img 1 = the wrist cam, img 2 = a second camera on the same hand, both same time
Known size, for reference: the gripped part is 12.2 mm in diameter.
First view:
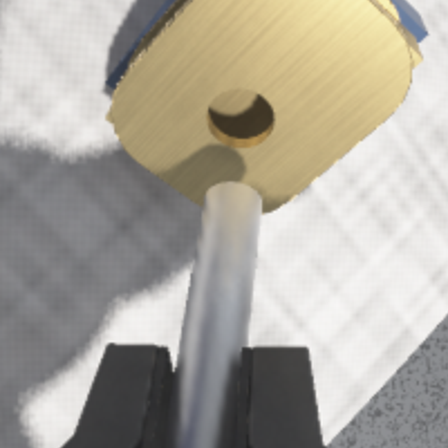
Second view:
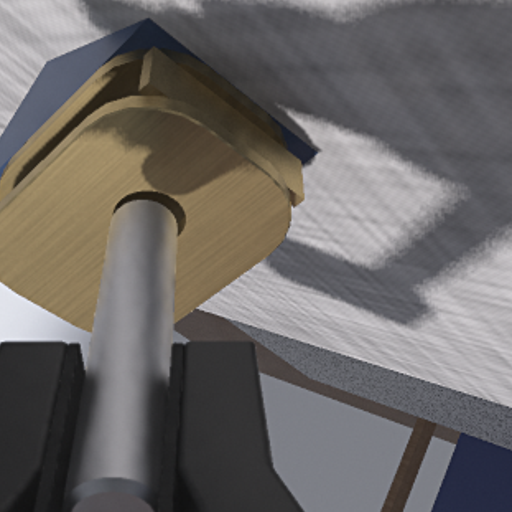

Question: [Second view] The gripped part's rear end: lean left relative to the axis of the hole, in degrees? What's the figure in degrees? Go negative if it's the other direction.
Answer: -0.7
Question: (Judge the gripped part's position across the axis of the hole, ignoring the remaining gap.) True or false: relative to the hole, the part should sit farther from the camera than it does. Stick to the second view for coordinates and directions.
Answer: True
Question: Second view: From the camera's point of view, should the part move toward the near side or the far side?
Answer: Toward the far side.
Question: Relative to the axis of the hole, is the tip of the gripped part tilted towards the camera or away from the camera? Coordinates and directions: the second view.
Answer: Away
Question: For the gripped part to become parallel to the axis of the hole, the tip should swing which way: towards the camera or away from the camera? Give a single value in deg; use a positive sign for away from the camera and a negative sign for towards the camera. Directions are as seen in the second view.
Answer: -10.6
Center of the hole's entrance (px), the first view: (240, 119)
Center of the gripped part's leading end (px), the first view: (234, 198)
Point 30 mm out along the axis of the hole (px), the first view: (229, 201)
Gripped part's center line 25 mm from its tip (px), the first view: (220, 296)
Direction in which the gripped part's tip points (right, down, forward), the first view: [0.05, -0.75, 0.66]
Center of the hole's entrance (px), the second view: (149, 218)
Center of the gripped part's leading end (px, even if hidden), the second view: (144, 225)
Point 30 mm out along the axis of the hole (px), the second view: (135, 333)
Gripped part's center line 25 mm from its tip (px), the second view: (135, 311)
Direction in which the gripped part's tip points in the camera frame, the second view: [-0.03, -0.51, 0.86]
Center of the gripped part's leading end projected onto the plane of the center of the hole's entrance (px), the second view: (150, 176)
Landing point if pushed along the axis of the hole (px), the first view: (238, 162)
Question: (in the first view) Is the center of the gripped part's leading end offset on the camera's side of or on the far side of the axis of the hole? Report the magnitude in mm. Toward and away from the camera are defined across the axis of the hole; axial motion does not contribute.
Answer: 11.2 mm to the far side
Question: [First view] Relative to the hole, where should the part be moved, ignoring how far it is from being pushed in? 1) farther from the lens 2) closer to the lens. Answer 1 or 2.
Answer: 2
